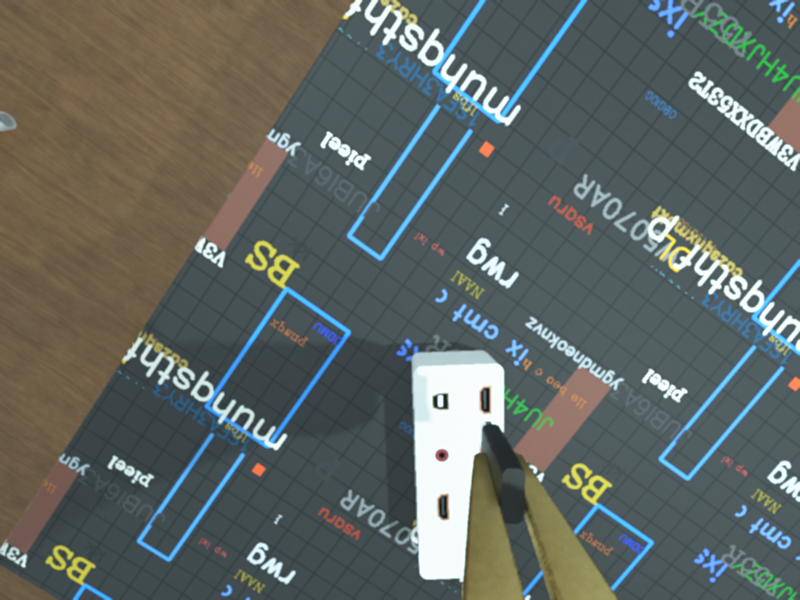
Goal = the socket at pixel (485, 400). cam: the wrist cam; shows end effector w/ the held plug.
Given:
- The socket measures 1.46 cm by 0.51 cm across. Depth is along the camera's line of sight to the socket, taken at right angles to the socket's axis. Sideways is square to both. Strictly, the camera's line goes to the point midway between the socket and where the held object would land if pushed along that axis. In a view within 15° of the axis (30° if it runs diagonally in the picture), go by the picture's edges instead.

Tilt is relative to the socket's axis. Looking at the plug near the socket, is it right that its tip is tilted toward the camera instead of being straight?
No
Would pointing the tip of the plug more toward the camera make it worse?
No
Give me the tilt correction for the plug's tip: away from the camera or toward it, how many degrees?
Toward the camera, 2°
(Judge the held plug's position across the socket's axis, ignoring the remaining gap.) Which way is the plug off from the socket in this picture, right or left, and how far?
Left, 8.9 mm
